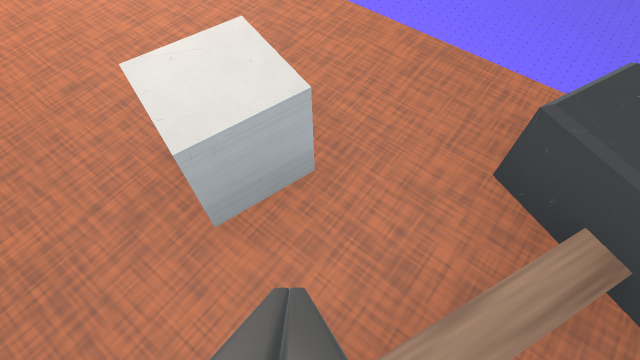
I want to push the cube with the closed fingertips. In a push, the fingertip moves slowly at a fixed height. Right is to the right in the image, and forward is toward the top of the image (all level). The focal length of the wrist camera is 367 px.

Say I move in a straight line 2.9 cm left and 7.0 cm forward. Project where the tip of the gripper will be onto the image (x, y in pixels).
(225, 116)

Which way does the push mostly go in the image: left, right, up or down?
up

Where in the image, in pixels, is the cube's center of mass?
(228, 123)

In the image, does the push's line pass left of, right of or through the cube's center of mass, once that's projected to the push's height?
Through it

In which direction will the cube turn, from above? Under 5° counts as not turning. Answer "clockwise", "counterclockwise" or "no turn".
no turn
